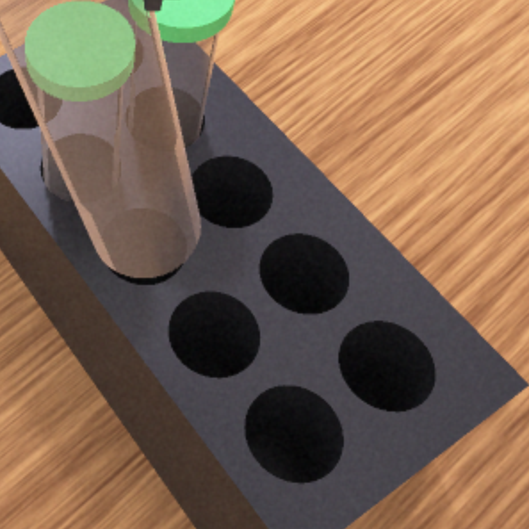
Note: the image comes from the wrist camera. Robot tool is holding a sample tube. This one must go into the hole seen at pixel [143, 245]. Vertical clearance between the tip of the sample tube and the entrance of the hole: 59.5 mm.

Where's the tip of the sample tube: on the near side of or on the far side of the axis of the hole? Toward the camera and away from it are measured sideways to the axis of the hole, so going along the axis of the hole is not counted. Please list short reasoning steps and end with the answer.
Lower end at (146, 230), hole at (143, 245)
Gap along the axis ≈ 59.5 mm
Pushed straight in, it lands at (132, 339)
Its miss has a component of 94.6 px to the near side
Scale that way ≈ 3.61 px/mm
Offset = 94.6 / 3.61 = 26.2 mm
Final answer: near side
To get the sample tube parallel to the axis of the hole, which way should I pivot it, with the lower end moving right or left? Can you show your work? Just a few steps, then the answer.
Lower end at (146, 230)
50 mm back along its center line: (95, 78)
If it were straight, that would be at (166, 72)
The difference has a component of 68.9 px left
At about 6.85 px/mm, that's 68.9 / 6.85 = 10.1 mm
Its tail end leans asin(10.1 / 50) = 12° that way, so its lower end points right
Final answer: left
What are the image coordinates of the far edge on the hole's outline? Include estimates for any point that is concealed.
(148, 208)
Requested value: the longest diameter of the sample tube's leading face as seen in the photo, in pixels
98 px
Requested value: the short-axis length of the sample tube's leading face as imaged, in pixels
86 px
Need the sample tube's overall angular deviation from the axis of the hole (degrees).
12°
